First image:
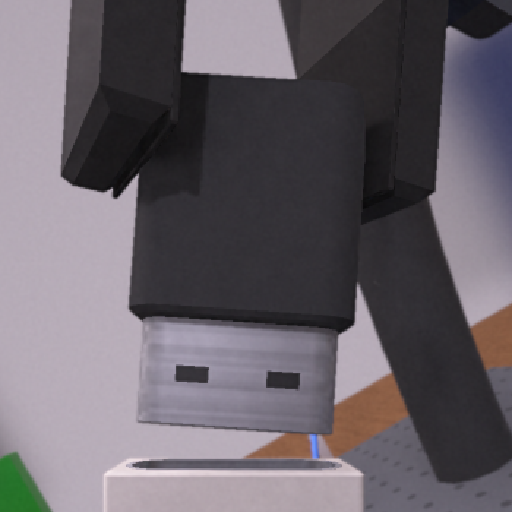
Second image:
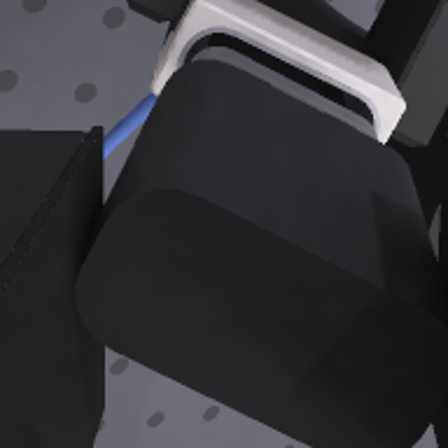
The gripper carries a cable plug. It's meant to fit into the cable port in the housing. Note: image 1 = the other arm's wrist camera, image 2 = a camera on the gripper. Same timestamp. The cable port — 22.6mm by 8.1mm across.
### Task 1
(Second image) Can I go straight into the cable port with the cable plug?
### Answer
No. Swing the cable plug's rear end 4° to the right, pivoting on its tip. Then push it straight in.
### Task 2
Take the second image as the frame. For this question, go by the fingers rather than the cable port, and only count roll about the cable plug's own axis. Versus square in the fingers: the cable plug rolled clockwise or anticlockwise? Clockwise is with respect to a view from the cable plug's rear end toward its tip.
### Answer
Clockwise
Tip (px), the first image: (233, 428)
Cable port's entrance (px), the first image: (234, 464)
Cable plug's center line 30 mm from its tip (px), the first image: (251, 165)
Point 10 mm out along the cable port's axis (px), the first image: (234, 374)
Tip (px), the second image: (281, 111)
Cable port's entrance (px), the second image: (279, 98)
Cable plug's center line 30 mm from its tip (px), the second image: (271, 272)
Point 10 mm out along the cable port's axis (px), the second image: (284, 134)
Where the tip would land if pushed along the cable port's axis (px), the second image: (279, 98)
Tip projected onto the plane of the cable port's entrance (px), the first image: (233, 464)
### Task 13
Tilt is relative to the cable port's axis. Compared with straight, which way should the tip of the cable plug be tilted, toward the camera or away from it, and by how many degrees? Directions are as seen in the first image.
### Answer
Away from the camera, 2°
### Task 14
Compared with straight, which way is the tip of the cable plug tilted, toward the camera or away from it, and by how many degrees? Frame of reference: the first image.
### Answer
Toward the camera, 2°
